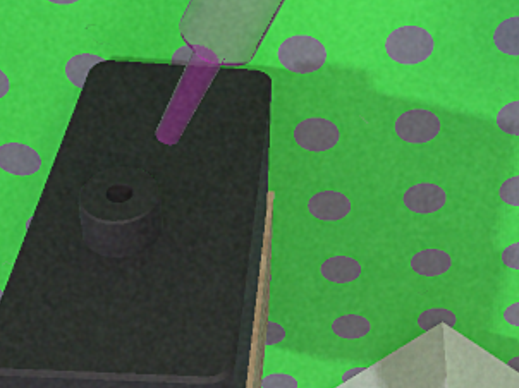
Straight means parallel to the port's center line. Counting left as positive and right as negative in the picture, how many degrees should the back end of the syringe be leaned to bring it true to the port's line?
21°
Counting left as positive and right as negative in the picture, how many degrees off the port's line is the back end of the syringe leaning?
-21°
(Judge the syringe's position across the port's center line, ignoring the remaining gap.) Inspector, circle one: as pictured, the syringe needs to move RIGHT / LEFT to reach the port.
Left
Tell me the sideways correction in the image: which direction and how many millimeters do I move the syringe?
Left, 8 mm
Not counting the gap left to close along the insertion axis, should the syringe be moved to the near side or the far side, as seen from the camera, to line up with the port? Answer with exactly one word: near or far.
far
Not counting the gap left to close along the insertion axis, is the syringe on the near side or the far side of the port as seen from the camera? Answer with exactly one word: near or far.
near
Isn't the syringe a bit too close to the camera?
Yes
